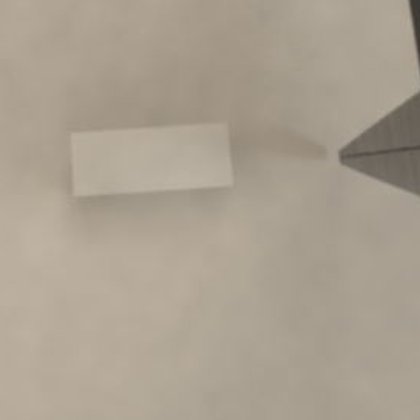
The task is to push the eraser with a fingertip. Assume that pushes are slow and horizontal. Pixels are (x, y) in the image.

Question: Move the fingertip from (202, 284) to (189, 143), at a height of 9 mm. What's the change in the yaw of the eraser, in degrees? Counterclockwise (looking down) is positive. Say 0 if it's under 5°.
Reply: 30
